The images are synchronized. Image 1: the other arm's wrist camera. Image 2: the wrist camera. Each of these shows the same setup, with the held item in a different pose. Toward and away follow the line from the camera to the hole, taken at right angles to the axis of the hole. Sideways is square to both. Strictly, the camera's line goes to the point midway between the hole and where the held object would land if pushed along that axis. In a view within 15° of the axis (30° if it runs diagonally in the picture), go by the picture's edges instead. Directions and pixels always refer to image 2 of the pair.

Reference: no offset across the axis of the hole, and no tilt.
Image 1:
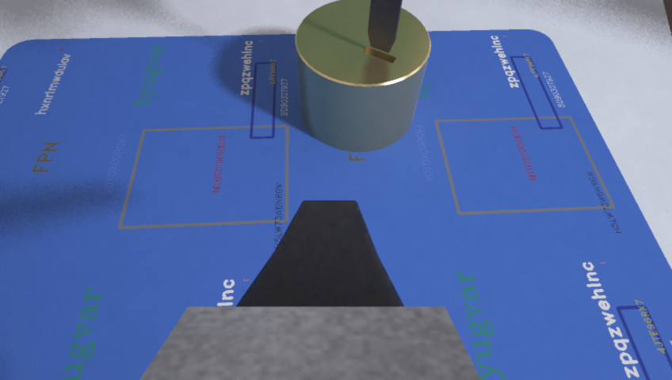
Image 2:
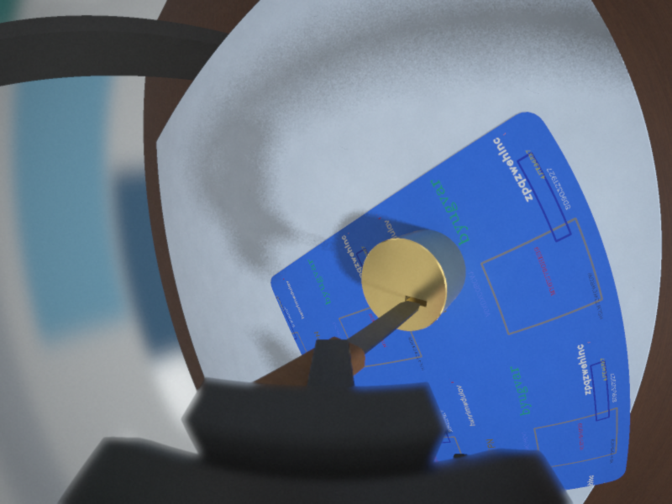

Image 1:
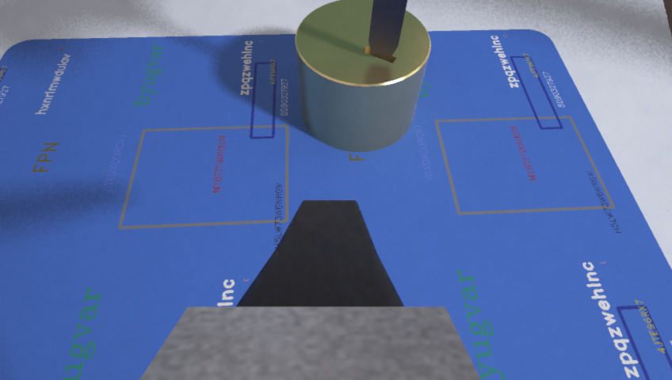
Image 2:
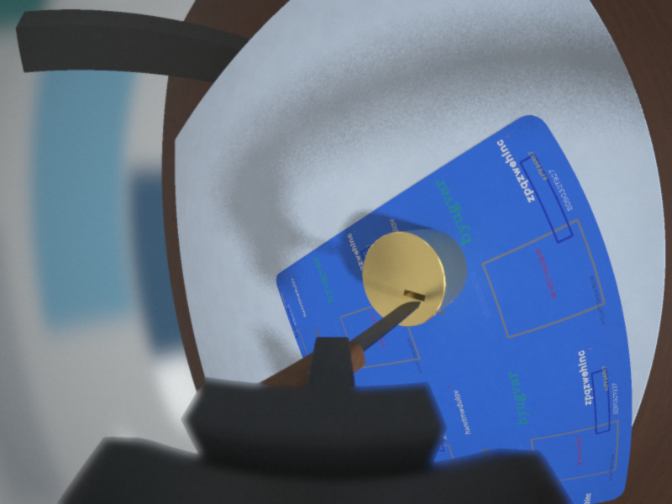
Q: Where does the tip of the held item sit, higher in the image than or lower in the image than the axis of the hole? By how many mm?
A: 4 mm lower
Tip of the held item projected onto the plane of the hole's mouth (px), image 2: (416, 300)
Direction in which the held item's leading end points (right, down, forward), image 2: [0.65, -0.20, 0.73]
